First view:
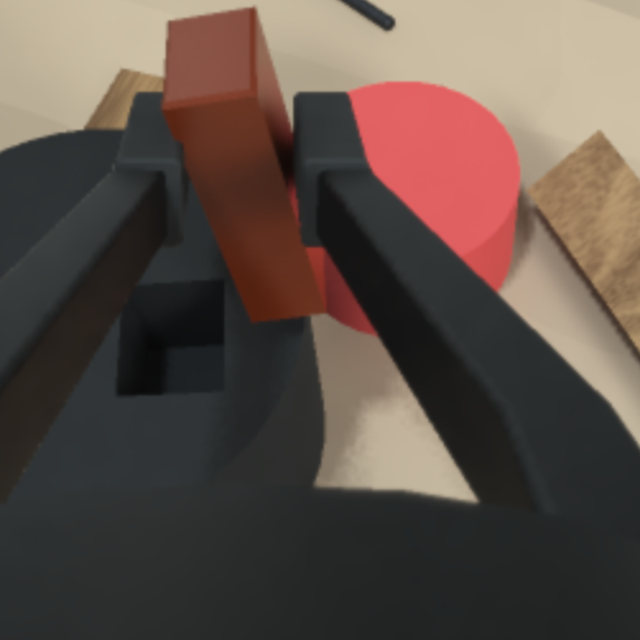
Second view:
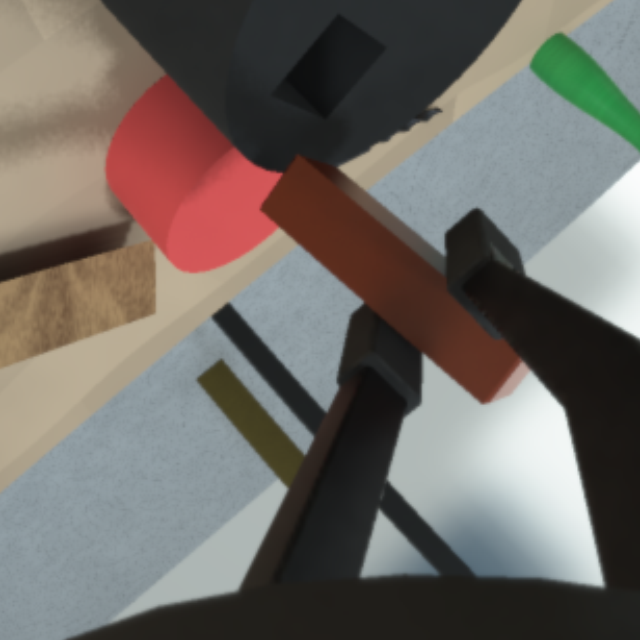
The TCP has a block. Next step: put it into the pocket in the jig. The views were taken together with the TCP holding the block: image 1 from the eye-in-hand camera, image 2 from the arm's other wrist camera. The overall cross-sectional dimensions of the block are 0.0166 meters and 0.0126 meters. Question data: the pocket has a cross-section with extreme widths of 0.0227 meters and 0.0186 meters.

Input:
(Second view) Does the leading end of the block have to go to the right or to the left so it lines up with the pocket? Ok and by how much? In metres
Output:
0.0199 m right
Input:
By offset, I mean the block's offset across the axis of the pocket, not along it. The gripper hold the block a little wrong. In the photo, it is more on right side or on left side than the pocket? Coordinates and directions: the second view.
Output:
Left side
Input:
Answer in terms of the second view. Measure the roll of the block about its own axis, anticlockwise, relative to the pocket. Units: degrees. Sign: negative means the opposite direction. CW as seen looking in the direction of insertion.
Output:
0
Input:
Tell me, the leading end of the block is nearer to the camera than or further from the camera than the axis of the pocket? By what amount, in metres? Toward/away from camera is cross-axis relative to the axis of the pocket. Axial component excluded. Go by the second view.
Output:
0.0096 m further
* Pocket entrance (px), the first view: (171, 336)
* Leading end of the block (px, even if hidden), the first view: (288, 278)
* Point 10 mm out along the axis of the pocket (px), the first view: (160, 307)
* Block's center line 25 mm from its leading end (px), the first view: (257, 191)
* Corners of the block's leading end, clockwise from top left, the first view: (255, 246), (318, 237), (322, 312), (256, 320)
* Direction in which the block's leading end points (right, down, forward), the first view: [0.22, 0.65, 0.73]
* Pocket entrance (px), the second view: (331, 69)
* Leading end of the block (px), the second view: (297, 185)
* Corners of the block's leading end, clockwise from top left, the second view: (295, 155), (330, 167), (298, 212), (261, 205)
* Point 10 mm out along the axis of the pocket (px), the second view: (366, 103)
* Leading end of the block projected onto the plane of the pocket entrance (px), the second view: (273, 161)
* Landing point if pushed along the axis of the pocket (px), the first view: (292, 300)
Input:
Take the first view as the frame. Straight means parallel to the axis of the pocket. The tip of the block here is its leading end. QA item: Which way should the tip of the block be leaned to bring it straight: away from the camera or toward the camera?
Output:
The tip should be leaned 2° away from the camera.
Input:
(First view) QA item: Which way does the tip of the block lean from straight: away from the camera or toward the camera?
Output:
The tip leans 2° toward the camera.
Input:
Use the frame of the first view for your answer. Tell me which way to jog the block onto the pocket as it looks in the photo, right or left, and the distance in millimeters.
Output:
Left, 22.1 millimeters
